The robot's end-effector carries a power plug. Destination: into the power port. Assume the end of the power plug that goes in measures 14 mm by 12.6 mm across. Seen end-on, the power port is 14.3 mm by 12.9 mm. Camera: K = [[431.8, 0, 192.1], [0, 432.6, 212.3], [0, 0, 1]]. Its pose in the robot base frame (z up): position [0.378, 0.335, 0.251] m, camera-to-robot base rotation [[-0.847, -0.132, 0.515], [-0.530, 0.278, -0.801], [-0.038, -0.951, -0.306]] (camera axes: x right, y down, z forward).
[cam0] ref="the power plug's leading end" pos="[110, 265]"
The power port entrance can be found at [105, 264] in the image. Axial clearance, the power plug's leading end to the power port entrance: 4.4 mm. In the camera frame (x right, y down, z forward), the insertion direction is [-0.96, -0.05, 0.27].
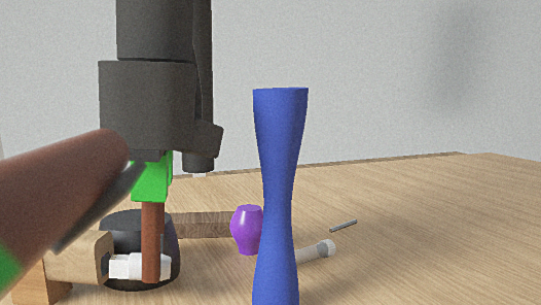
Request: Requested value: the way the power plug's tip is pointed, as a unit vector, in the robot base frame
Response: [0.86, 0.51, 0.07]

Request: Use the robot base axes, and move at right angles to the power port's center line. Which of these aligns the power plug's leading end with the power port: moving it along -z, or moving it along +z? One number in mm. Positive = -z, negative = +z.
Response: -0.1

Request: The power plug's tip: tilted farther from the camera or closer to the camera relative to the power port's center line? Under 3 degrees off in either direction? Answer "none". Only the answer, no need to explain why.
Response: closer

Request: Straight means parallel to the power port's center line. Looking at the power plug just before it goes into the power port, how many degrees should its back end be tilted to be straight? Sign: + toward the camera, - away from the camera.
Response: +15°

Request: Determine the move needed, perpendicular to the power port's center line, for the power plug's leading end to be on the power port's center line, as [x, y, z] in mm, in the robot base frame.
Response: [0.3, -1.1, 0.1]

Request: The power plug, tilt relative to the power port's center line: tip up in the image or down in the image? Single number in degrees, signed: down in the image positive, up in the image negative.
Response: 3

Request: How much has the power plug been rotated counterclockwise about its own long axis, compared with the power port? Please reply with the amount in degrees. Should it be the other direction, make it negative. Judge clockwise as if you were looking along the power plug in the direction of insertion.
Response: -1

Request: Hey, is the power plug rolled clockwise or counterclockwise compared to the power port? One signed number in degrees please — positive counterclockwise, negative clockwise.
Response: -1

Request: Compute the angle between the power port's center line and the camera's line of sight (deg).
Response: 64

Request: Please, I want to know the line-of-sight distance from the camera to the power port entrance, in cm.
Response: 30.8 cm

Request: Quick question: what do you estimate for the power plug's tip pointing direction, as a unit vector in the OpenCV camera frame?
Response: [-1.00, -0.04, 0.01]

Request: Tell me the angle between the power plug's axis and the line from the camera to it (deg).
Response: 79

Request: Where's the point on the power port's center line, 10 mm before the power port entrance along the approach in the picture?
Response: [119, 265]

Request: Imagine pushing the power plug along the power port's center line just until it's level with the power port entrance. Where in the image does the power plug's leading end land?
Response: [105, 264]

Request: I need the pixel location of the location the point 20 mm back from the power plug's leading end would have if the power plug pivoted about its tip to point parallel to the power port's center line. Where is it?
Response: [137, 267]
